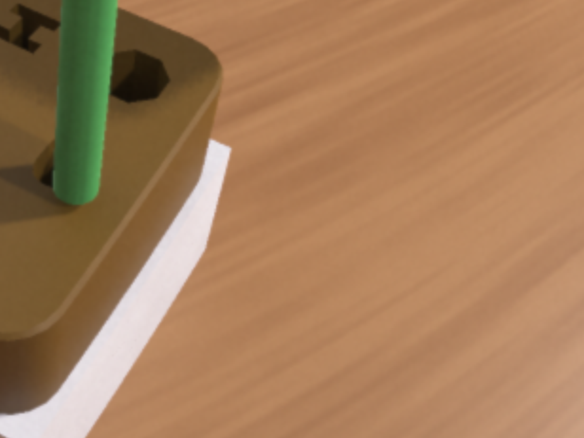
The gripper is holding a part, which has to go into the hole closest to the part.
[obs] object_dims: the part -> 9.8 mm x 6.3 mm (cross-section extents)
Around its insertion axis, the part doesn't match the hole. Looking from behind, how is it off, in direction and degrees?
Counter-clockwise by 29.7°
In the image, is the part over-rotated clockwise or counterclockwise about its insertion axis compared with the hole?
counterclockwise
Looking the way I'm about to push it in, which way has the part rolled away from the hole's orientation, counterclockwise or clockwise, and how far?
Counterclockwise, 29.7°.
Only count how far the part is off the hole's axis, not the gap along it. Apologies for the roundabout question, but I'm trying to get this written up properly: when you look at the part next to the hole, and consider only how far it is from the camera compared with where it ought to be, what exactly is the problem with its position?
It's too close to the camera
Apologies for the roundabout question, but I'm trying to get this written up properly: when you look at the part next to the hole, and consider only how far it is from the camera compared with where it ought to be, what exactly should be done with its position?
Move it farther from the camera
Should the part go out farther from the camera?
Yes
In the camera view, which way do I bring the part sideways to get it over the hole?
To the left
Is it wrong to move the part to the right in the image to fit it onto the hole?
Yes
